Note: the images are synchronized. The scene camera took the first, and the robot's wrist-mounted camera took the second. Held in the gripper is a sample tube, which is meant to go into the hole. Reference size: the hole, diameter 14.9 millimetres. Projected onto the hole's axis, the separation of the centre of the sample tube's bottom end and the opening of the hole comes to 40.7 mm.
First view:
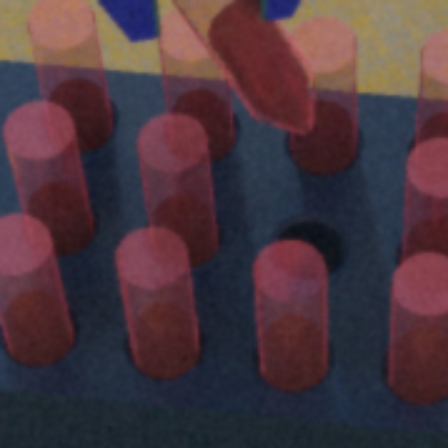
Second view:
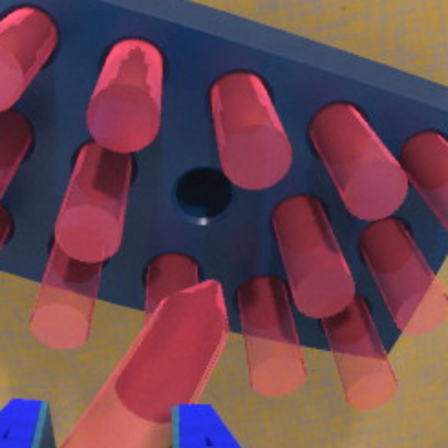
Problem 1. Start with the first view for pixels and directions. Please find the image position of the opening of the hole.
[309, 247]

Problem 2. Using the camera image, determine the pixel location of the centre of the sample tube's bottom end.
[304, 126]

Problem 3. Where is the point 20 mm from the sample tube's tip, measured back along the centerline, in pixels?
[266, 69]

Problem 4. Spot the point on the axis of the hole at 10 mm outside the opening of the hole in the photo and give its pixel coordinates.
[308, 220]

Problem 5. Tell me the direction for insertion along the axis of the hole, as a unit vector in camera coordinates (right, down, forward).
[0.02, 0.37, 0.93]

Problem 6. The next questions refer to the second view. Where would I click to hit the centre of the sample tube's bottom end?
[213, 286]

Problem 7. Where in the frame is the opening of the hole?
[204, 196]

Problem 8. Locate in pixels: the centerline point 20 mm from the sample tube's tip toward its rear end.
[178, 347]

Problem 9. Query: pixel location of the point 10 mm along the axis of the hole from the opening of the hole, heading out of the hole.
[206, 215]

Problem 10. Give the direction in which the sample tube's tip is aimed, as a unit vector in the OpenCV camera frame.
[0.37, -0.26, 0.89]

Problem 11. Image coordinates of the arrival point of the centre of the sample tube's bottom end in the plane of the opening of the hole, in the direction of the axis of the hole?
[204, 193]

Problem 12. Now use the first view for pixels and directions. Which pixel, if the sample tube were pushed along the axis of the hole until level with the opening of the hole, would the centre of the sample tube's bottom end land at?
[308, 244]

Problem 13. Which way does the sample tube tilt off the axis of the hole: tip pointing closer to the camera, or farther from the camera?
farther

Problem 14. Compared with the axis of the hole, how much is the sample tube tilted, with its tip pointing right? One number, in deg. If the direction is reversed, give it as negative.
20.3

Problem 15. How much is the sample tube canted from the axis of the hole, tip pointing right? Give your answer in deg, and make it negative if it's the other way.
20.3
